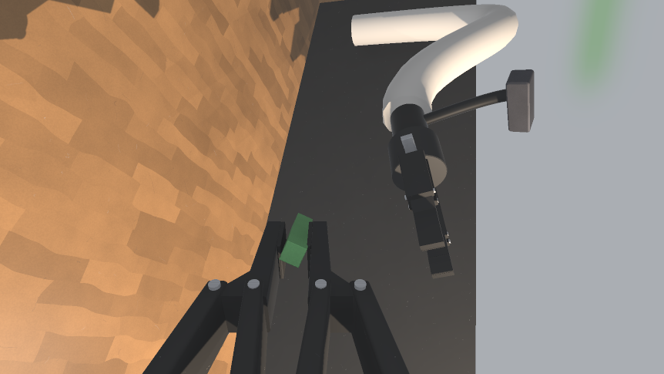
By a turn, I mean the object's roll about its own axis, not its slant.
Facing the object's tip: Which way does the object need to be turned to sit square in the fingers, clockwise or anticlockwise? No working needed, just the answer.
Clockwise
